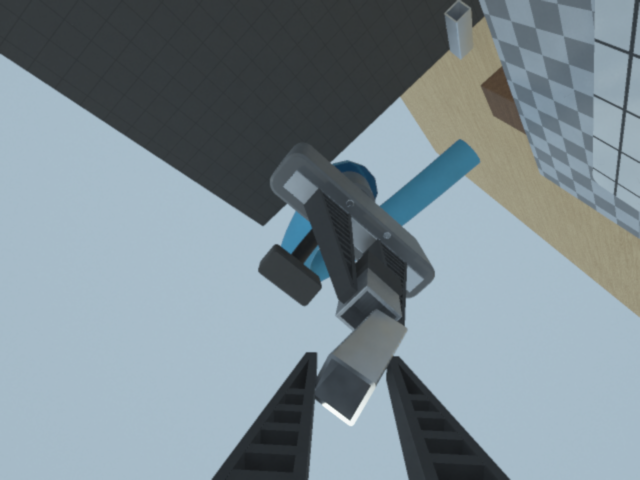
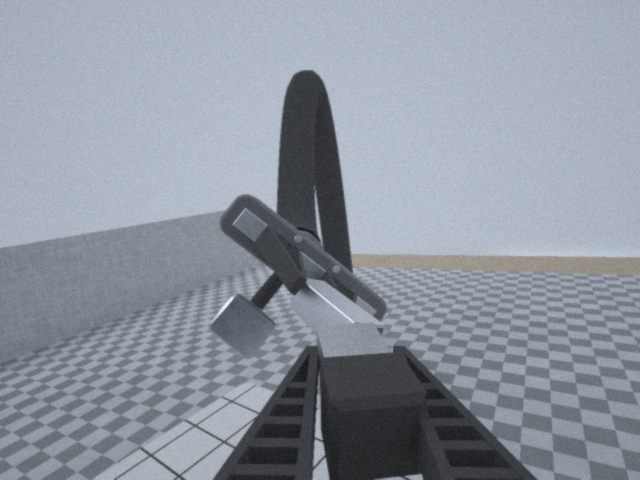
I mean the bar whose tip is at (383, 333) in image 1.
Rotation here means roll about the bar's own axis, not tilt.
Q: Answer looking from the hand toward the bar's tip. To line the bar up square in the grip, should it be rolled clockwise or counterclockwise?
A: counterclockwise

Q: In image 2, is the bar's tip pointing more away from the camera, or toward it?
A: toward

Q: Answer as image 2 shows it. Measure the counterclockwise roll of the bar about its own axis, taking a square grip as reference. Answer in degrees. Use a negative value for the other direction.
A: +25
